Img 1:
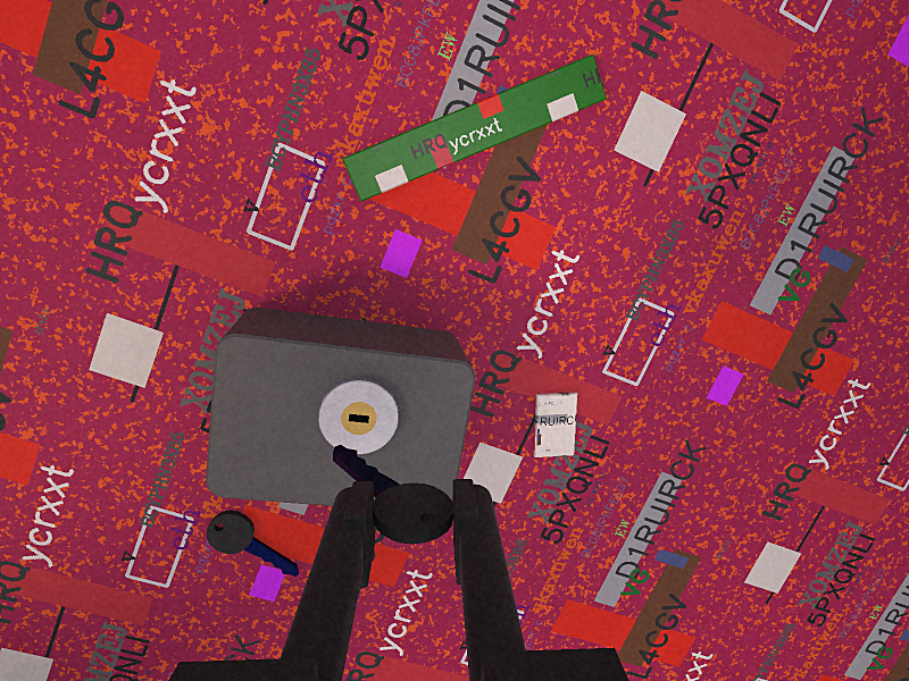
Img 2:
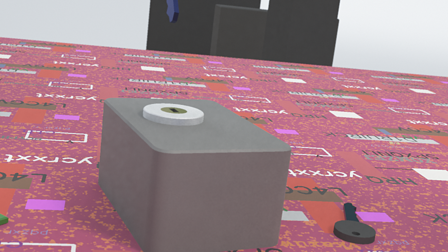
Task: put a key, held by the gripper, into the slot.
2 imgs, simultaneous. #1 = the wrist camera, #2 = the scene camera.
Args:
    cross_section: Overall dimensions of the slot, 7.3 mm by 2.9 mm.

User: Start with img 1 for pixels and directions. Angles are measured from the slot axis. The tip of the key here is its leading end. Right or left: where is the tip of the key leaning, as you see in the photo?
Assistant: left
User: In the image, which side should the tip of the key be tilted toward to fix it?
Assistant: Right
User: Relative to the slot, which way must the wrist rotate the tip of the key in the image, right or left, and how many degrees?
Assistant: Right, 33 degrees
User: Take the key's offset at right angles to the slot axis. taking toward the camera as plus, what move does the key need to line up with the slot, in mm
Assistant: -7 mm
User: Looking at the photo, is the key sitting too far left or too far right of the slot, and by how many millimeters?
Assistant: Too far left, 6 mm
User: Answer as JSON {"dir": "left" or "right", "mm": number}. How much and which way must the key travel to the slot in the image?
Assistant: {"dir": "right", "mm": 6}
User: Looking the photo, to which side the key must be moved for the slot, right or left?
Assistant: Right
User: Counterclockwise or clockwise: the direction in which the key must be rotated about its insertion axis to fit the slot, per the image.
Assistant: clockwise
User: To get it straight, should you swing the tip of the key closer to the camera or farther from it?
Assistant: farther
